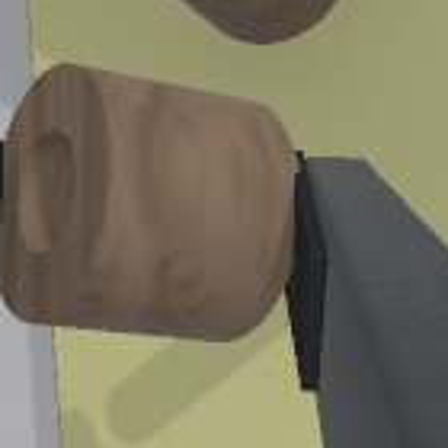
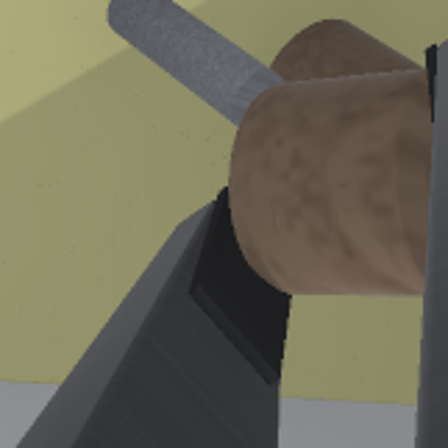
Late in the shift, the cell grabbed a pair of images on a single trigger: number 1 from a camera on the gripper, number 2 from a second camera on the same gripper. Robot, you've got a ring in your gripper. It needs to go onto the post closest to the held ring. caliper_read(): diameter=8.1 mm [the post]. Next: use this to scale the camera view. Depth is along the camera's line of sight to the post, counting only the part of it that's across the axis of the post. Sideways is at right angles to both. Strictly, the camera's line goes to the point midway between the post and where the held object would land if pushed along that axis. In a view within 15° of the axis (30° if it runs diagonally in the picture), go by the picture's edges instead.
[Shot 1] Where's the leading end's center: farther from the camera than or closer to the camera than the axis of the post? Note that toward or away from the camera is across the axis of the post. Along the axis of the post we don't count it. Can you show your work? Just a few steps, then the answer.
Shot 1: leading end at (230, 218), post at (232, 218)
Shot 2: leading end at (289, 186), post at (258, 100)
Let g be the gap along the axis, d the offset away from shot 1's camera, and s the offset downward in shot 1
s ≈ 0.2 mm
In shot 1 it looks 0.2 mm out along the axis: 0.42 g + 0.91 d = 0.2
In shot 2 it looks 8.5 mm out along the axis: 0.75 g + 0.29 d - 0.6 s = 8.5
Solving: g = 13.9 mm, d = -6.2 mm
=> closer
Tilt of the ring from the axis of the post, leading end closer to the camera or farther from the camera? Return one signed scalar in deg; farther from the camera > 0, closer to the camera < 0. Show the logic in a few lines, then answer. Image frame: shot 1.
Leading end at (230, 218)
20 mm back along its center line: (45, 190)
If it were straight, that would be at (138, 172)
The difference has a component of 93.3 px farther from the camera
At about 9.87 px/mm, that's 93.3 / 9.87 = 9.5 mm
Its tail end leans asin(9.5 / 20) = 28° that way, so its leading end points closer to the camera
=> -28
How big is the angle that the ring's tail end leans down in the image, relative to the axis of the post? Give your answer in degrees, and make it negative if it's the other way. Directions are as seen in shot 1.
+15
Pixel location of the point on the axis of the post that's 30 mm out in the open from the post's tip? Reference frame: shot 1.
(103, 152)
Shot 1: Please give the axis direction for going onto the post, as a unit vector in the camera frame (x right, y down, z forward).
[0.46, 0.33, 0.83]
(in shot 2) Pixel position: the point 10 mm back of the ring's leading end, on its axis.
(366, 183)
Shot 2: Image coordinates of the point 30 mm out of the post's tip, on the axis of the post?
(430, 227)
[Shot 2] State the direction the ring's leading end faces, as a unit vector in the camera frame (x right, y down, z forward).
[-0.85, 0.13, 0.51]
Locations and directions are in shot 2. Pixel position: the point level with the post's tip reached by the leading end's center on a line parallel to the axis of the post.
(217, 129)
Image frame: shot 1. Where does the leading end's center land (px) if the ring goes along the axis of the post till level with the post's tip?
(281, 244)
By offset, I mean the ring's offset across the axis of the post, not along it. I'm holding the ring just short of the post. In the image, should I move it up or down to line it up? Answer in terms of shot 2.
up
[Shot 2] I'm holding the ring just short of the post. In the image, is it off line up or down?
down
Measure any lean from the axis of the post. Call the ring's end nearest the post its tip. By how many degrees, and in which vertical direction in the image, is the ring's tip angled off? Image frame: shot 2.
32° down
